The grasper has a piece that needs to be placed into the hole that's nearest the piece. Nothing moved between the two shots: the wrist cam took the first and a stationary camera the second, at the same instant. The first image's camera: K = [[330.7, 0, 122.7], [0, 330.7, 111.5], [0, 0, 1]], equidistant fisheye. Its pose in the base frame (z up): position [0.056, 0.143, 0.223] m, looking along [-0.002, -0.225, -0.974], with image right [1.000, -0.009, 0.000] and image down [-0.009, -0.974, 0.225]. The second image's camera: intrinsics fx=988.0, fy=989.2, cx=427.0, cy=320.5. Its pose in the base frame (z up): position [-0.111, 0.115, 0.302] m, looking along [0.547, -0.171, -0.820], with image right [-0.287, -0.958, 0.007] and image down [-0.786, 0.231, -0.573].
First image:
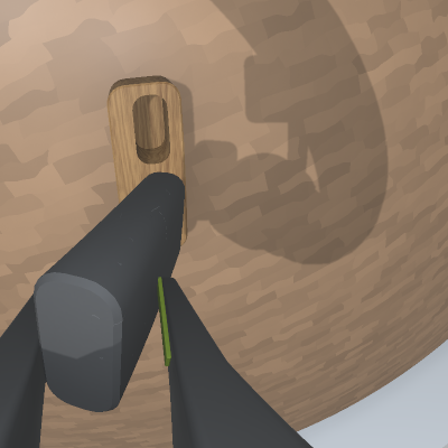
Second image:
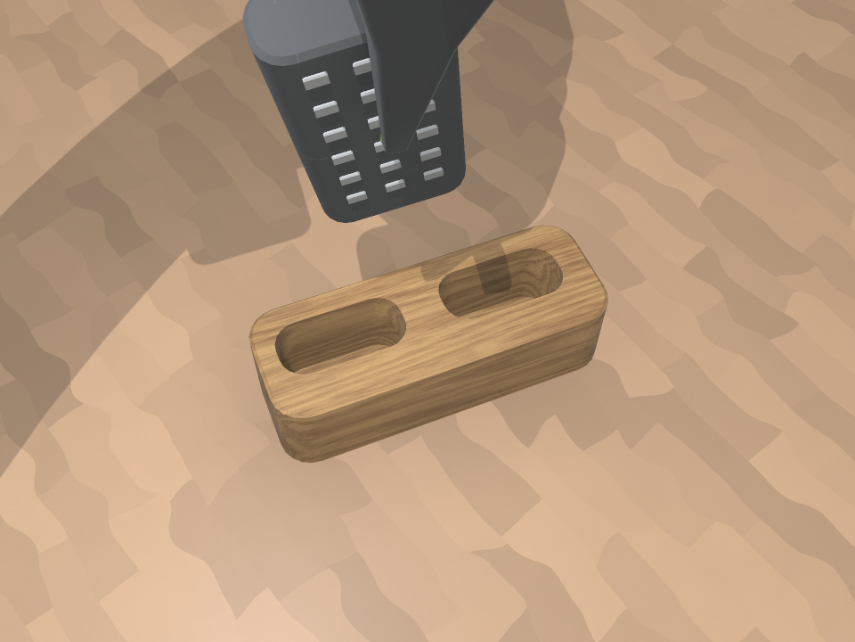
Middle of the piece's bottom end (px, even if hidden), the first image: (161, 217)
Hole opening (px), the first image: (151, 130)
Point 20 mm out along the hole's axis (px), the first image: (154, 140)
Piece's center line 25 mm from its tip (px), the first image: (148, 242)
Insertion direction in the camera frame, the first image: [0.00, -0.22, 0.97]
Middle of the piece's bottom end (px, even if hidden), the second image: (391, 179)
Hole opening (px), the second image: (341, 334)
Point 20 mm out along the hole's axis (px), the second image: (336, 299)
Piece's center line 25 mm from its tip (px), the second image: (381, 139)
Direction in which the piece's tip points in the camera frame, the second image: [0.06, 0.26, 0.96]
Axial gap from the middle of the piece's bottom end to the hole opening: 69.6 mm
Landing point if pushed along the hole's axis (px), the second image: (396, 324)
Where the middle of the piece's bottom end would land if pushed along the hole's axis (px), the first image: (149, 159)
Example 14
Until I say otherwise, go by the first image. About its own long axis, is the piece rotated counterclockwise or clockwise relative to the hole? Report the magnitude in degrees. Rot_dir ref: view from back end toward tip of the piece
6° clockwise
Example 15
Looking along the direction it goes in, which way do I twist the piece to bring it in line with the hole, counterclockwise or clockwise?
Twist it 6° counterclockwise.
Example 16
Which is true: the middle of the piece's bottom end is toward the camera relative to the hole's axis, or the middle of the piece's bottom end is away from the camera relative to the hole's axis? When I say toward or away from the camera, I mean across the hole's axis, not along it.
Away
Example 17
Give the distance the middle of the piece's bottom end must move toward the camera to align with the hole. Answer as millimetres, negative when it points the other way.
17.9
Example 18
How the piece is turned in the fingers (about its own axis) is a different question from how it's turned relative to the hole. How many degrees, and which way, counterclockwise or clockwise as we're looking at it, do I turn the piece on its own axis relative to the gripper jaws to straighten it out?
2 degrees counterclockwise
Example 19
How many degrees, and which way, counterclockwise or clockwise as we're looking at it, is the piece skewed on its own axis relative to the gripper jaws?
2 degrees clockwise
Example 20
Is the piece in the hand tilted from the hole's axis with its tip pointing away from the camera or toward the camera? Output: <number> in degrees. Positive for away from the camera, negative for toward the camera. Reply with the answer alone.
14
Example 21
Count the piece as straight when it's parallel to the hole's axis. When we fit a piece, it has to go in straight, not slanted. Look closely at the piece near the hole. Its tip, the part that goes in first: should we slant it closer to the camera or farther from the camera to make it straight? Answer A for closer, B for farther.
A
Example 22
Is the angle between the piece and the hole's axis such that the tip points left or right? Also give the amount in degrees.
15° right
